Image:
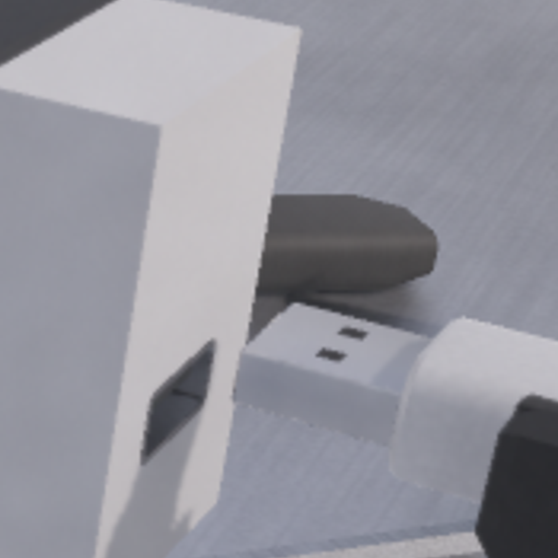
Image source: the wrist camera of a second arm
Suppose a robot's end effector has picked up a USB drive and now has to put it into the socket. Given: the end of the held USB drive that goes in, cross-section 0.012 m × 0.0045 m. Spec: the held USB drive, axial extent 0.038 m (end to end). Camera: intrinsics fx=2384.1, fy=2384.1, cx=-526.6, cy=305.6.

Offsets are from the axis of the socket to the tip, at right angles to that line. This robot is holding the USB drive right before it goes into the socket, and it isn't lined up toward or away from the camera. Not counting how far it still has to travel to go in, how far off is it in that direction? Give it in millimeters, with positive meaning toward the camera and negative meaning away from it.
-1.6 mm

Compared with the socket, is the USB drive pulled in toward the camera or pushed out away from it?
Pushed out

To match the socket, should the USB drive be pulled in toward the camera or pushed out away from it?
Pulled in

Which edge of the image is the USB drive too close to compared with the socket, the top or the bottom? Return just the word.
top

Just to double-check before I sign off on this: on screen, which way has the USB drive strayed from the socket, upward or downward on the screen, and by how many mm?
Upward, 5.4 mm
